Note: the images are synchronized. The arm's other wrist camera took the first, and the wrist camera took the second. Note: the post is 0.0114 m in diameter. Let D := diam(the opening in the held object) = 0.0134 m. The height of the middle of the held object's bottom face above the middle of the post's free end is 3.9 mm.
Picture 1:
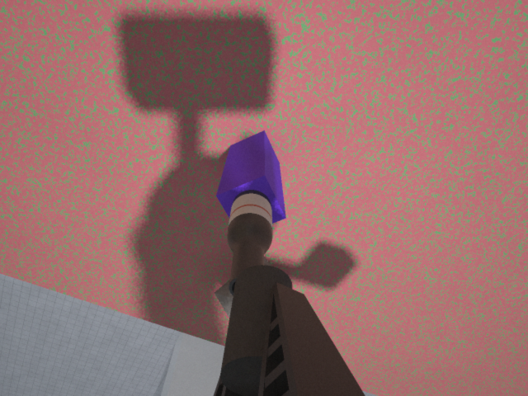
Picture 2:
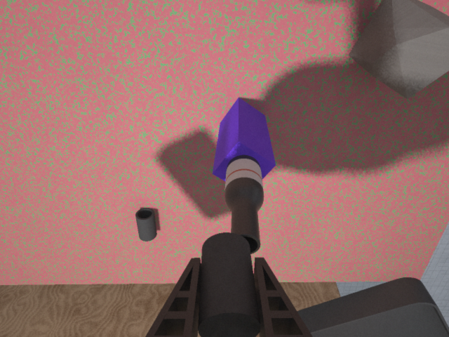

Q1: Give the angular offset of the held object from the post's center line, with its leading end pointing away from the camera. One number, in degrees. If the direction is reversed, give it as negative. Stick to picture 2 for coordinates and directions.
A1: -1
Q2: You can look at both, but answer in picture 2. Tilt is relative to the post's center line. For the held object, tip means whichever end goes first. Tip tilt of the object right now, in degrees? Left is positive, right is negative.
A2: +4°
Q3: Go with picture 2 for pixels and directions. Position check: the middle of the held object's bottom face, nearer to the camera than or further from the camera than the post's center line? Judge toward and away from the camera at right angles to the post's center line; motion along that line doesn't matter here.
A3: Nearer
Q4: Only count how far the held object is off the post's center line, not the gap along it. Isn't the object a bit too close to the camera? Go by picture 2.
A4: Yes
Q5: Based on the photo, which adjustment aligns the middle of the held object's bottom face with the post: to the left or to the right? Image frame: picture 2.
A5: Right
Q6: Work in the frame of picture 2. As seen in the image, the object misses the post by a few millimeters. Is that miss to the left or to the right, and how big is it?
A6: To the left, 7.2 mm
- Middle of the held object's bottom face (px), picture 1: (263, 285)
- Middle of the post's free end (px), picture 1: (246, 288)
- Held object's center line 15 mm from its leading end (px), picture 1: (261, 328)
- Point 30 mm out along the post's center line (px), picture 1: (240, 379)
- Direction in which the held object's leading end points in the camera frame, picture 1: [0.05, -0.52, 0.85]
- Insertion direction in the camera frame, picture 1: [0.00, -0.47, 0.88]
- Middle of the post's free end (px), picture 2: (245, 245)
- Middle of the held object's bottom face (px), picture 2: (225, 248)
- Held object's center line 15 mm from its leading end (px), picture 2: (227, 286)
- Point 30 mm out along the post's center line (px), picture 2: (247, 327)
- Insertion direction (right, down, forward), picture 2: [0.05, -0.54, 0.84]
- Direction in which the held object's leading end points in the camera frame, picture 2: [-0.03, -0.54, 0.84]
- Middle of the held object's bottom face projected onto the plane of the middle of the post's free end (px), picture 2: (226, 240)
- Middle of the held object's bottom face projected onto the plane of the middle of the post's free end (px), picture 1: (263, 276)
